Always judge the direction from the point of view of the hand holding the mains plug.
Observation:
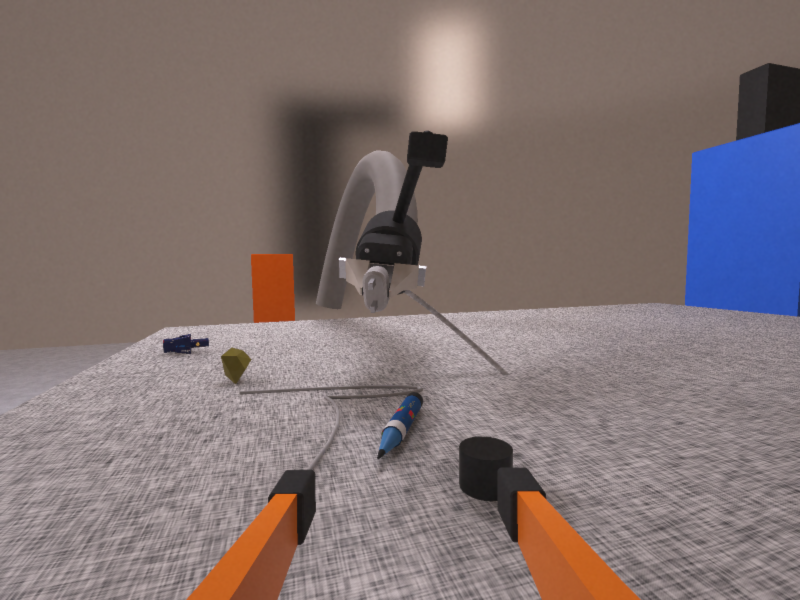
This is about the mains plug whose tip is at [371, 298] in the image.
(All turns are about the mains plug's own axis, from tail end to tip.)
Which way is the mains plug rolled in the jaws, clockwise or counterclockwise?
Clockwise
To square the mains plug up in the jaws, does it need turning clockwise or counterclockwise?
Counterclockwise
